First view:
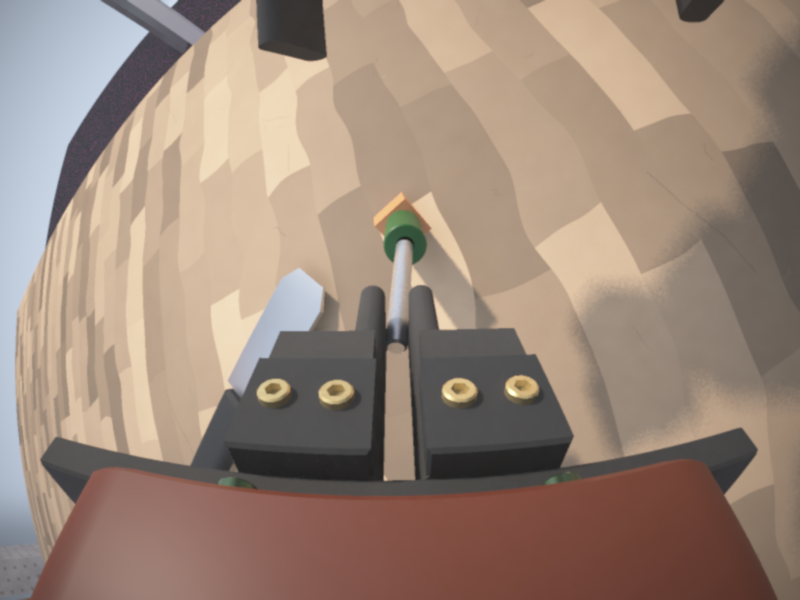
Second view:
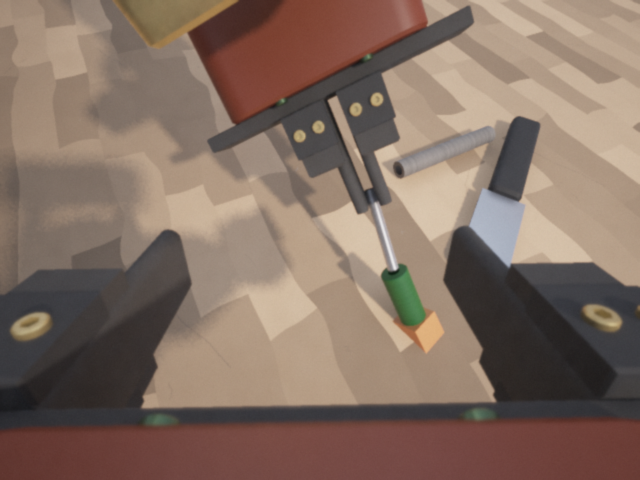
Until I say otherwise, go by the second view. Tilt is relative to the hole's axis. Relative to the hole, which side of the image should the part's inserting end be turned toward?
Right
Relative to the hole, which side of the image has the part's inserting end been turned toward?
Left
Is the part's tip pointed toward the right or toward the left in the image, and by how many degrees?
Toward the left, 6.3°
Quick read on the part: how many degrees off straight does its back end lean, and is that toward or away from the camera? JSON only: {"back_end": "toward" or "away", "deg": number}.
{"back_end": "away", "deg": 20.5}
